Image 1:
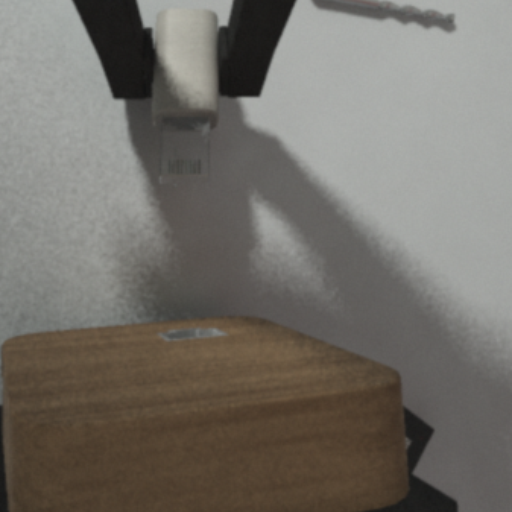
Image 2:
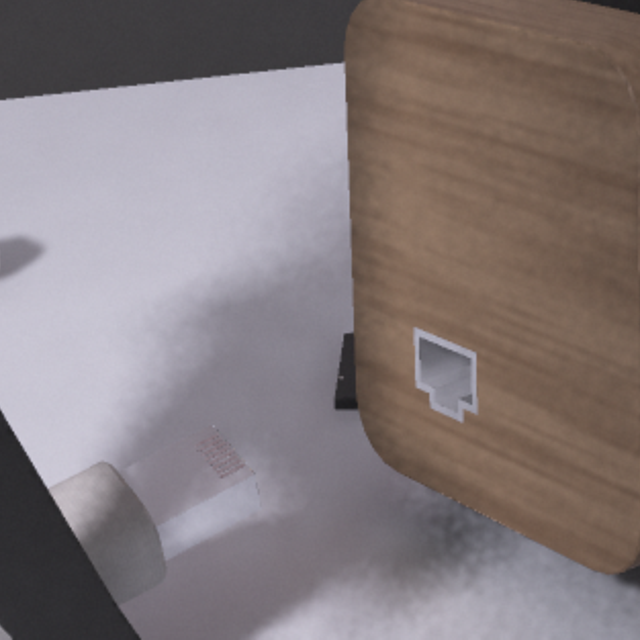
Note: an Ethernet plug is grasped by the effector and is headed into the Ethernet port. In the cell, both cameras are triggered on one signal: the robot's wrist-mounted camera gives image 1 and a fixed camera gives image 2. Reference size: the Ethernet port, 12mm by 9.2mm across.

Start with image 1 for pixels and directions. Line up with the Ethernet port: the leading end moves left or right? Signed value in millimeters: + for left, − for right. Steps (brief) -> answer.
Leading end at [184, 180], Ethernet port at [192, 334]
Gap along the axis ≈ 34.5 mm
Pushed straight in, it lands at [189, 330]
Its miss has a component of 2.2 px left
Scale that way ≈ 4.41 px/mm
Offset = 2.2 / 4.41 = 0.5 mm
Final answer: -0.5
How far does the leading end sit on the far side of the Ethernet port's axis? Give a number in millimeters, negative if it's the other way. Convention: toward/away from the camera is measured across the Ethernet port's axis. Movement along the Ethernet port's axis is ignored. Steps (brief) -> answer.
Image 1: leading end at [184, 180], Ethernet port at [192, 334]
Image 2: leading end at [237, 465], Ethernet port at [445, 370]
Let g be the gap along the axis, d the offset away from image 1's camera, and s the offset to the right in image 1
s ≈ -0.5 mm
In image 1 it looks 34.8 mm out along the axis: 0.98 g + 0.18 d = 34.8
In image 2 it looks 3.6 mm across the axis (down is positive): 0.73 d - 0.68 s = 3.6
Solving: g = 34.7 mm, d = 4.5 mm
Final answer: 4.5
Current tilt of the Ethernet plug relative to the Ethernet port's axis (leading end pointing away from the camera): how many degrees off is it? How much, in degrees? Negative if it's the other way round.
-16
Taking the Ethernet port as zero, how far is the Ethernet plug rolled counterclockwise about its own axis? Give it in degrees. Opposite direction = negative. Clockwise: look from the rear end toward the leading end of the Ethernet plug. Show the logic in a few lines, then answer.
Across its leading end, its midline runs from [159, 179] to [208, 180]
Matched to the Ethernet port, that would run from [160, 177] to [207, 182]
So it's rolled about 17° clockwise
Final answer: -17
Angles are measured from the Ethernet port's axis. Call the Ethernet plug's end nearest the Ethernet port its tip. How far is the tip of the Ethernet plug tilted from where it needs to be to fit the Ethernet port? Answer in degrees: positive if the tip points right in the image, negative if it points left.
-3°
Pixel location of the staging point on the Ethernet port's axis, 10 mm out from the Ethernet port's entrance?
[190, 288]
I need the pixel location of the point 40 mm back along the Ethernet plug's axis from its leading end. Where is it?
[186, 33]
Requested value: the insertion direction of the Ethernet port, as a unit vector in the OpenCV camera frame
[0.04, 0.99, -0.12]
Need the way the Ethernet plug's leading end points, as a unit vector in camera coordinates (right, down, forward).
[-0.02, 0.92, -0.39]
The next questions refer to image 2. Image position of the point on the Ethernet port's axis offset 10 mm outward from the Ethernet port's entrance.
[388, 388]
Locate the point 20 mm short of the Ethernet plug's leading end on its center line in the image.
[101, 537]
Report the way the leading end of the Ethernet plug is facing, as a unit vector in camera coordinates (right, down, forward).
[0.80, -0.36, 0.48]
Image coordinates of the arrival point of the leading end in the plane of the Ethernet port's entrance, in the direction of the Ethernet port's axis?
[442, 397]
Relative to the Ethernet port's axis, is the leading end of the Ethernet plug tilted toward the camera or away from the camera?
Toward
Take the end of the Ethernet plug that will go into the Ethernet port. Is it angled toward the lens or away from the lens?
Toward the lens
